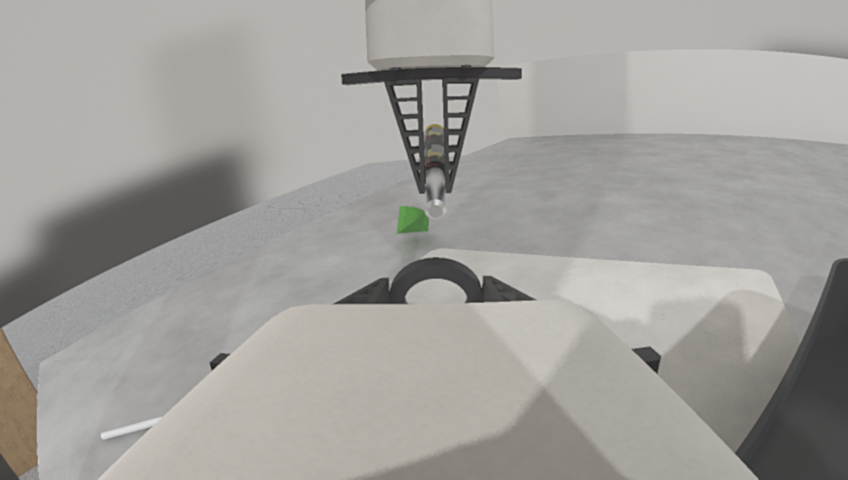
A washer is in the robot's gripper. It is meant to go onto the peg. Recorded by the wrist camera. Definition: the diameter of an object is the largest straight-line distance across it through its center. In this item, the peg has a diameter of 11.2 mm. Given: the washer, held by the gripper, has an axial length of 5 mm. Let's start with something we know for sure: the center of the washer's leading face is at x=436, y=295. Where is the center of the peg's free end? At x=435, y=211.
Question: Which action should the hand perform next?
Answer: It's lined up and straight, so slide it straight on.
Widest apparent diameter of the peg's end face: 14 px
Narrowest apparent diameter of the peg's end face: 13 px
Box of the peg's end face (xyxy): [428, 204, 442, 217]
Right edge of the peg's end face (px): x=442, y=211
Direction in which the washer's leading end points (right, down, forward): [0.02, -0.51, 0.86]
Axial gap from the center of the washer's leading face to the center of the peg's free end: 66 mm
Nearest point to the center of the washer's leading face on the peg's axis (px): x=436, y=295
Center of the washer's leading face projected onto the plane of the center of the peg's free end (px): x=435, y=211
